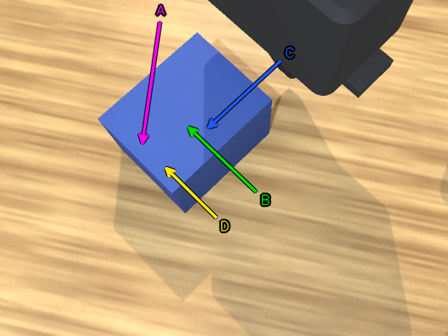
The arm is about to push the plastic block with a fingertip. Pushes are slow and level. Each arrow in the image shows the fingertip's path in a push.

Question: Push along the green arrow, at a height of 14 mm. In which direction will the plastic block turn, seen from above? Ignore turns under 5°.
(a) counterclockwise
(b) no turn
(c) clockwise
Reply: b
